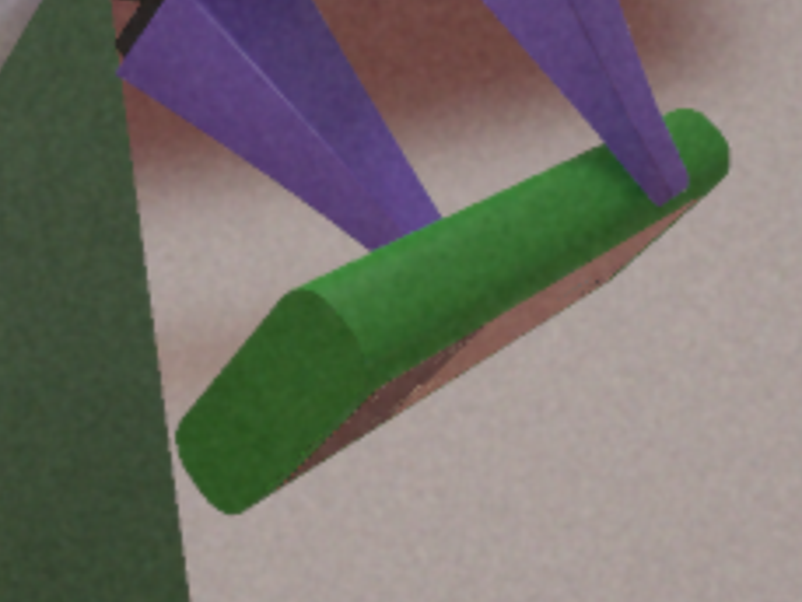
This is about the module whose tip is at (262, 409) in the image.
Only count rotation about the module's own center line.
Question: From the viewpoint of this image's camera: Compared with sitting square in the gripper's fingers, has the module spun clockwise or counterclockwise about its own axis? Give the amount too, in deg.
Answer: 5° counterclockwise
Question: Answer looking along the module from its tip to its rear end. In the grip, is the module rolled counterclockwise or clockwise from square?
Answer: counterclockwise
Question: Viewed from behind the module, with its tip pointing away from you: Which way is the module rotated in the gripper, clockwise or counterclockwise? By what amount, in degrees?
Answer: 5° clockwise
